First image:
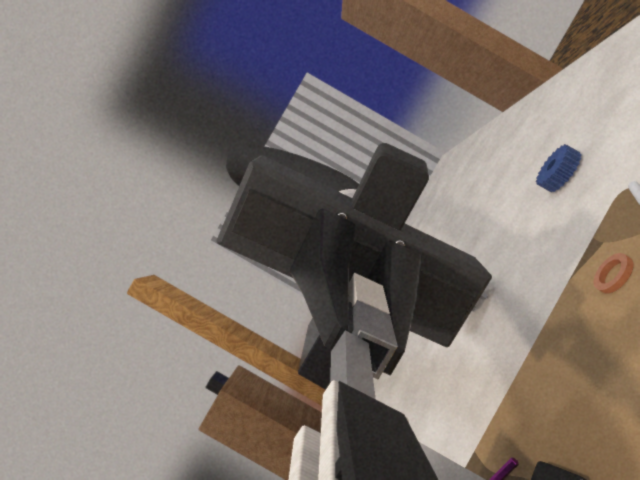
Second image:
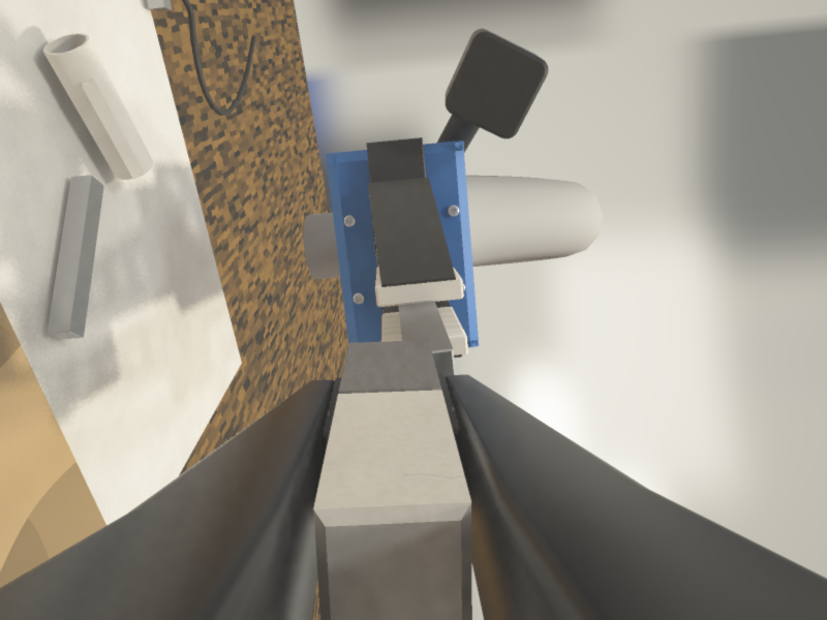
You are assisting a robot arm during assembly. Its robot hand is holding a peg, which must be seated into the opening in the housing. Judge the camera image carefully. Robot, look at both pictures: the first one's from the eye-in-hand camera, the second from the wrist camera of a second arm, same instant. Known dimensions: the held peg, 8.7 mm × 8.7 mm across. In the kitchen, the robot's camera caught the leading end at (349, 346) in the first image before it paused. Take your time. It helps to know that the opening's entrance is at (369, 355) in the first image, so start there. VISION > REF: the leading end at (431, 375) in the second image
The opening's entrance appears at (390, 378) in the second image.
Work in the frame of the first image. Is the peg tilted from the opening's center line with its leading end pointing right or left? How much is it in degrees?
0°

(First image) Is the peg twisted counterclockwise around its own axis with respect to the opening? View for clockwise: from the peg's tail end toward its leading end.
No

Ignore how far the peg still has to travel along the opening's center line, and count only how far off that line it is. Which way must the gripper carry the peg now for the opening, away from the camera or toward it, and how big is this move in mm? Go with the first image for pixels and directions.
Away from the camera, 3.8 mm.

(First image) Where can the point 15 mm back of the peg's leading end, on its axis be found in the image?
(351, 372)

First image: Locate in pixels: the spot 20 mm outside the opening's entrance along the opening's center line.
(373, 392)

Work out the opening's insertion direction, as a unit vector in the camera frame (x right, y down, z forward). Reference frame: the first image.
[0.02, -0.27, 0.96]

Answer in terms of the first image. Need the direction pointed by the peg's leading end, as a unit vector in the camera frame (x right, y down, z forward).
[0.02, -0.27, 0.96]

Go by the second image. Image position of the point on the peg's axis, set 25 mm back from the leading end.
(422, 338)

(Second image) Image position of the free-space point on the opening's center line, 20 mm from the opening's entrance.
(389, 346)

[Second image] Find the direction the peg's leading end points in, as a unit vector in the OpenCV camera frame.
[0.04, 0.20, -0.98]

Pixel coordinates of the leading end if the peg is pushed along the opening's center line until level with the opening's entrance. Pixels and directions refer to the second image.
(431, 376)

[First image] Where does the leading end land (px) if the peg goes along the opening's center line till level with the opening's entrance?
(349, 346)

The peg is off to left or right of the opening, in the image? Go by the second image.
Right

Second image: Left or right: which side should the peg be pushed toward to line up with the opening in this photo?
left
